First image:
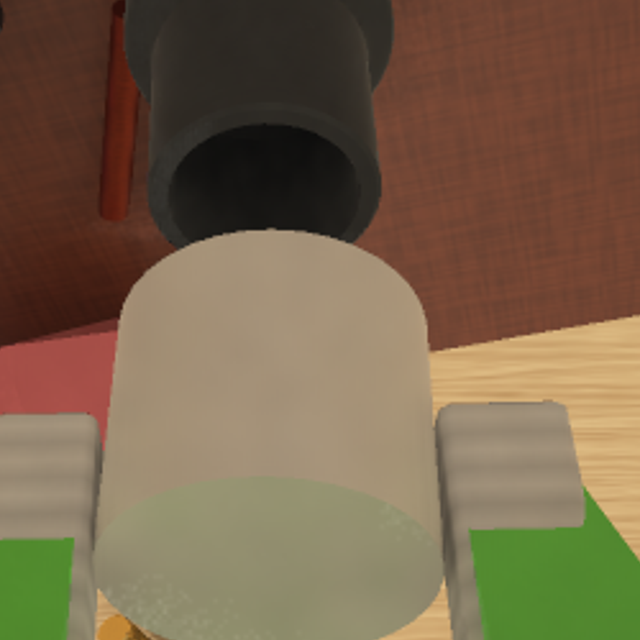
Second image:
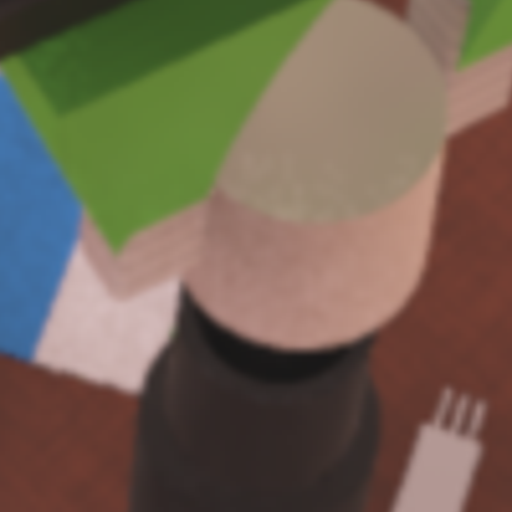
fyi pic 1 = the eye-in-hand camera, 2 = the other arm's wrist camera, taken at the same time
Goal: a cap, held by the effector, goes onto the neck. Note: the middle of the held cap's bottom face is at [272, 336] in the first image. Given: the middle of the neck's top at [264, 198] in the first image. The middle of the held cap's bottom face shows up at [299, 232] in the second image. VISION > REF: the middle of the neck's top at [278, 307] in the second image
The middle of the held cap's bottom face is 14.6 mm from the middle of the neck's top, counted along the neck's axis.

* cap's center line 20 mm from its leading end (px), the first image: [267, 556]
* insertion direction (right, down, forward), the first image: [0.00, -0.79, 0.61]
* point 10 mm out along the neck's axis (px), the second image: [287, 252]
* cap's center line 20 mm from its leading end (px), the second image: [311, 112]
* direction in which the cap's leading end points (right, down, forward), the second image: [-0.06, 0.70, 0.71]
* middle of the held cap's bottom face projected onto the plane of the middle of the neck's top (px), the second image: [285, 313]
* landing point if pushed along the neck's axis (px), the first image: [267, 206]

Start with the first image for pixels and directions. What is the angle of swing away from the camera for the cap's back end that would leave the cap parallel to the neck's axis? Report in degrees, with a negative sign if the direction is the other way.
0

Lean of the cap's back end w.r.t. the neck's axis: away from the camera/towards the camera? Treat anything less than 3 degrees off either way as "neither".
neither

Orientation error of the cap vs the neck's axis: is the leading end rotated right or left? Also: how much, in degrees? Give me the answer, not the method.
right, 3 degrees
